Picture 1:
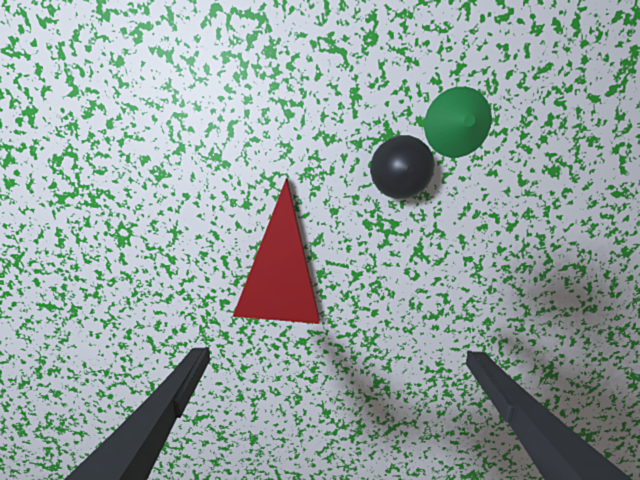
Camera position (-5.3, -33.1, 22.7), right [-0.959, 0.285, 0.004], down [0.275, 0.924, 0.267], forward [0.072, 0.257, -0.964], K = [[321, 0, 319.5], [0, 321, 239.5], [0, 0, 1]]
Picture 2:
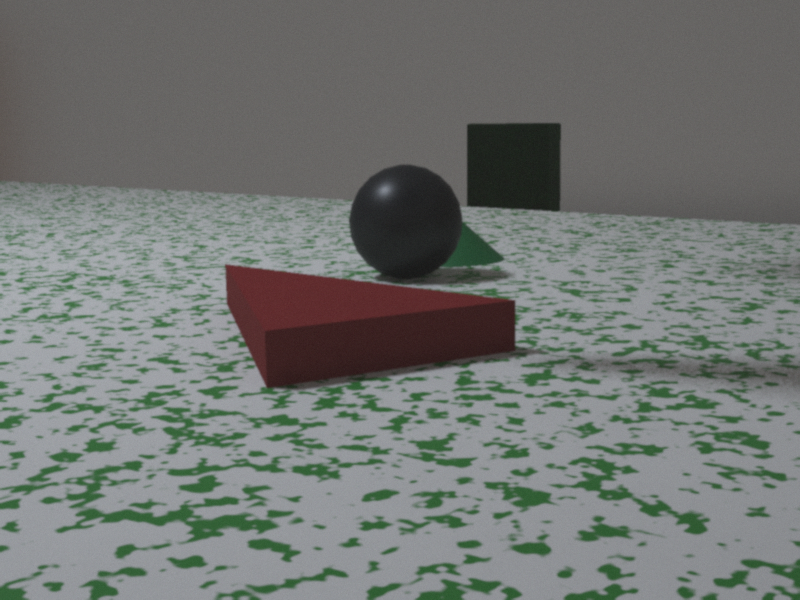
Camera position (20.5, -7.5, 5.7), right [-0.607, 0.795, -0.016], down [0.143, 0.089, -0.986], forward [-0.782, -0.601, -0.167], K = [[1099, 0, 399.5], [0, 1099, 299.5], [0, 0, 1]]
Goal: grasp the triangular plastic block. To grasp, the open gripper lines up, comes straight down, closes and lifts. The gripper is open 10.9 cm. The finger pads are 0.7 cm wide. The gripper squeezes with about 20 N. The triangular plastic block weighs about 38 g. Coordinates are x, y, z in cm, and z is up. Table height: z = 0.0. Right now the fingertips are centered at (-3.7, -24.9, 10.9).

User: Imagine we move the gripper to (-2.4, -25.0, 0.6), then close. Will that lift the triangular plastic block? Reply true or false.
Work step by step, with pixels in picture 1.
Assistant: Open fingertips: (238, 271) and (386, 273)
Their height above the table: 0.6 cm
Way in: clear.
The fingers overlap it by 0.6 cm from their tips.
Width at the pads: 4.4 cm
Once gripped, the pads press on it about 15° from head-on.
Weight: about 38 g
Center of mass: (279, 273), 0.2 cm horizontally from the middle of where it's gripped
The pads can hold that.
Answer: true
